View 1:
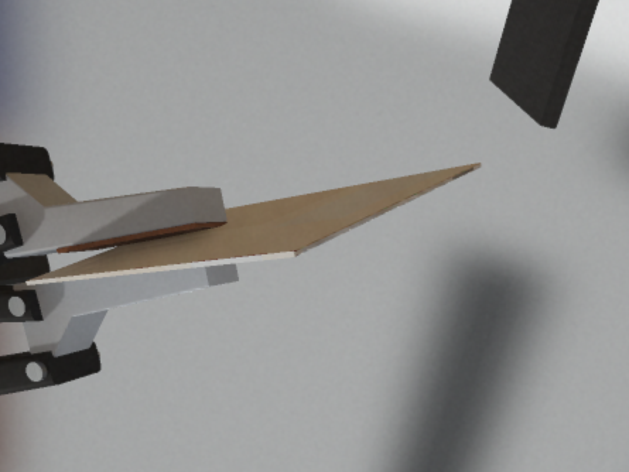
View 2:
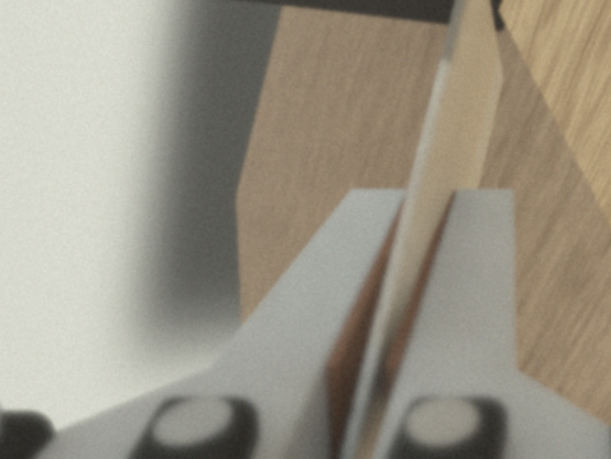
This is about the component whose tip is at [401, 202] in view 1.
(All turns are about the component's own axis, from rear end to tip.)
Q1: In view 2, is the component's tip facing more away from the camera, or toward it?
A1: Away

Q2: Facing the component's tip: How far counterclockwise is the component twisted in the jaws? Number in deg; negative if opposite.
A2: 12

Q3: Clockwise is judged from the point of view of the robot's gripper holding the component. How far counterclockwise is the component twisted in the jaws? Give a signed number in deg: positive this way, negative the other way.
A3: -12

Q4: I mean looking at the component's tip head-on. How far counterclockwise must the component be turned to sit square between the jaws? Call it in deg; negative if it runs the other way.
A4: -12

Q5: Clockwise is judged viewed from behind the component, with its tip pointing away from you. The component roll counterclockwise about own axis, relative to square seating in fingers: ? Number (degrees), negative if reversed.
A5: -12
